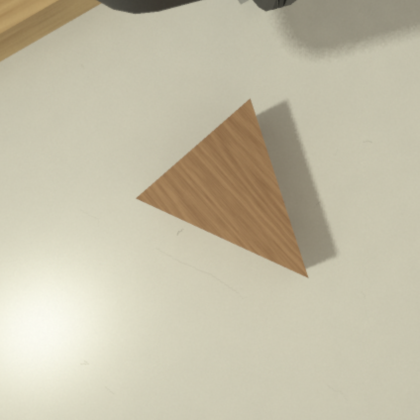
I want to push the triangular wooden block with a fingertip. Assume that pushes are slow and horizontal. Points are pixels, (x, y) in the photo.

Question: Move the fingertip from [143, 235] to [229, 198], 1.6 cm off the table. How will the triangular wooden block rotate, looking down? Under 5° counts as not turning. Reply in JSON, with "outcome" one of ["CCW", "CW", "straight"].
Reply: {"outcome": "CW"}
